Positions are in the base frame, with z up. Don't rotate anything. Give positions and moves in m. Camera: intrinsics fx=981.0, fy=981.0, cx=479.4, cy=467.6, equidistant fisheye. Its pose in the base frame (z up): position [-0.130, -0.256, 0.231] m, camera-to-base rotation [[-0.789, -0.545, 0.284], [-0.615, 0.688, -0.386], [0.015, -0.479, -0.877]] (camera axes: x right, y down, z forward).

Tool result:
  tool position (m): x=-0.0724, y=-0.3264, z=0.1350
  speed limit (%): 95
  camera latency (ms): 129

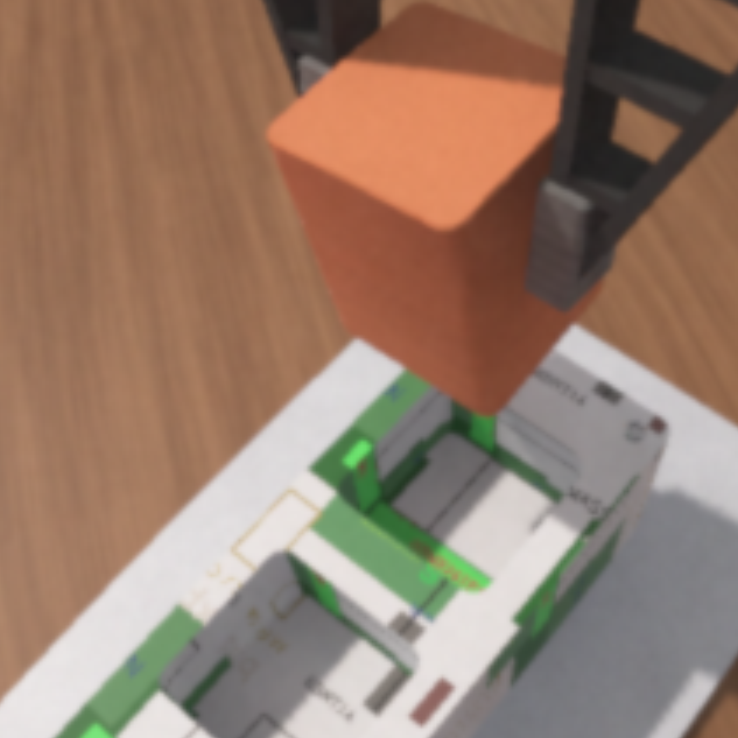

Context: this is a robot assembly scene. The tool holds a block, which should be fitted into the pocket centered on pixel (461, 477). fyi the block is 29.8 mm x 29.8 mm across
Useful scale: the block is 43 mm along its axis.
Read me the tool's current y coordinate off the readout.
-0.3264
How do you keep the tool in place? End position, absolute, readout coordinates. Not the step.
x=-0.0724, y=-0.3264, z=0.1350
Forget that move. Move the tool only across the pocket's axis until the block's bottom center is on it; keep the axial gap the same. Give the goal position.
x=-0.0808, y=-0.3129, z=0.1350
